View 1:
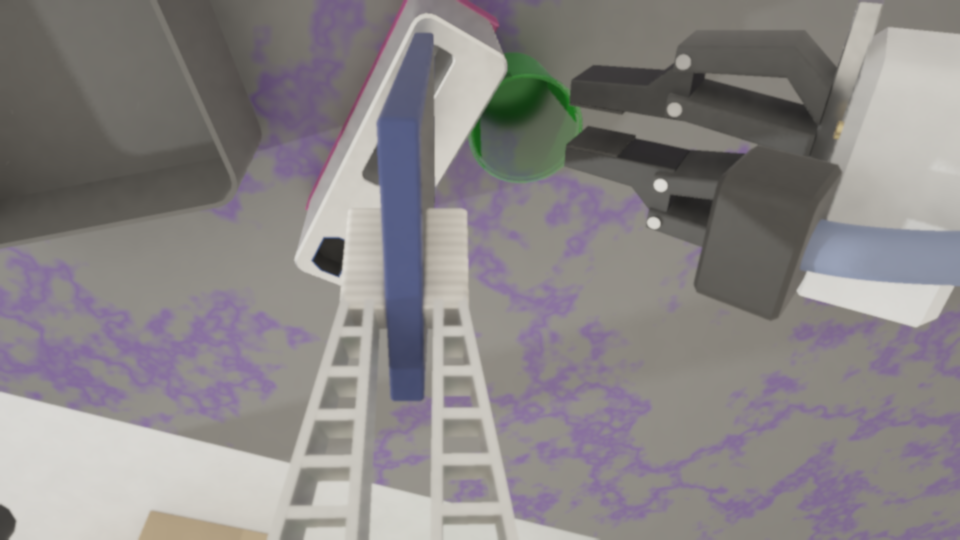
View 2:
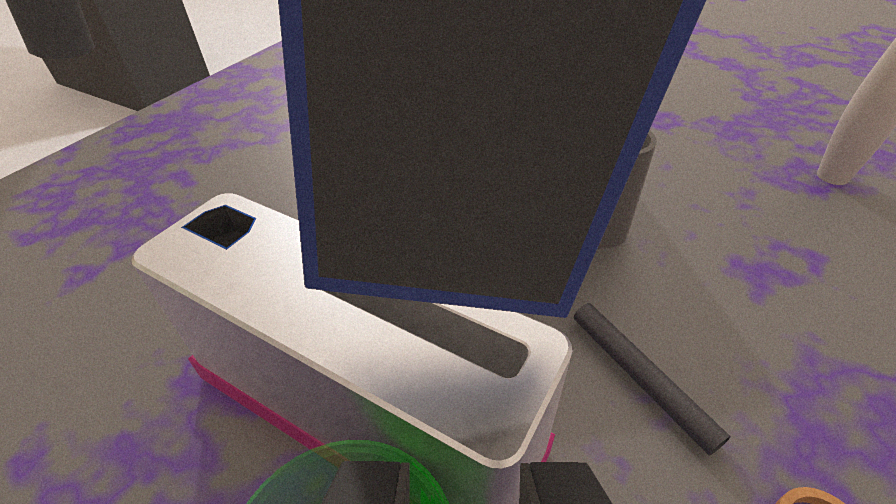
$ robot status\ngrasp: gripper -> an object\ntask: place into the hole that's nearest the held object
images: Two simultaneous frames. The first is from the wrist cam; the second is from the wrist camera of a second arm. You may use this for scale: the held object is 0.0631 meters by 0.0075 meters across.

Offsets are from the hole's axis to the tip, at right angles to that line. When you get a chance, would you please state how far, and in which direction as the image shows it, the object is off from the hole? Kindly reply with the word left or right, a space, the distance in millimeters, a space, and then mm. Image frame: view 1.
right 8.1 mm

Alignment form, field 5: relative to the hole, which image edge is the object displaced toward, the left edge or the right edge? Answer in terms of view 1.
Right edge

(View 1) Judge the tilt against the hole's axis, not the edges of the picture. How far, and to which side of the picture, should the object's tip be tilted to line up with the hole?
3° to the left

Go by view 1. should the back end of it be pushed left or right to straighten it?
right

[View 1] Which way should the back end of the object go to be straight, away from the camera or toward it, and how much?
Away from the camera, 9 degrees.

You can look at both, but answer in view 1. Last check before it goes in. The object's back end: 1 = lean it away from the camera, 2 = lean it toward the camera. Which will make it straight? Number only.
1

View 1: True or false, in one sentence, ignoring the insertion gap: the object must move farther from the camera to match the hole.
True, it must move farther from the camera.

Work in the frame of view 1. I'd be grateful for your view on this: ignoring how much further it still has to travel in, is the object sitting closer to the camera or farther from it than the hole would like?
closer

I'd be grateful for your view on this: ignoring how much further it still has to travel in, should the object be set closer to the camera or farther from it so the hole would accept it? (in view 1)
farther

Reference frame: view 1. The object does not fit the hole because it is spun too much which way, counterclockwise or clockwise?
counterclockwise
